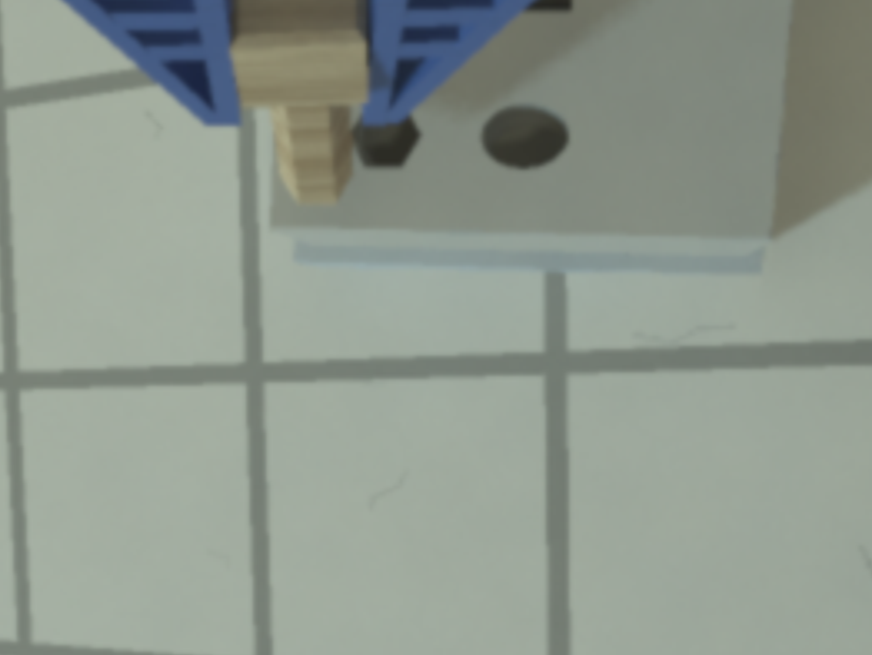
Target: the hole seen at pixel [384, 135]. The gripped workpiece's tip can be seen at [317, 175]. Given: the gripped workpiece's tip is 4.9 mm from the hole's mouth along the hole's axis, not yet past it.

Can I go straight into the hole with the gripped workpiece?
No. Swing the gripped workpiece's back end 8° to the left and 18° toward the bottom of the picture, pivoting on its leading end. Turn it 6° clockwise, as seen from its back end. Move the gripped workpiece 9 mm to the right and 6 mm toward the top of the picture. Then guide it straight in.
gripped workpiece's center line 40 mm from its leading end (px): [300, 11]
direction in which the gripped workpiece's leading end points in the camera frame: [0.07, 0.20, 0.98]
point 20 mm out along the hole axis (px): [361, 109]
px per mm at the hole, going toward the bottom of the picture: 7.2
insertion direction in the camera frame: [0.22, -0.11, 0.97]
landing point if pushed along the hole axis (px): [324, 179]
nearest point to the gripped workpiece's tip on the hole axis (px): [379, 129]
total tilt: 20°
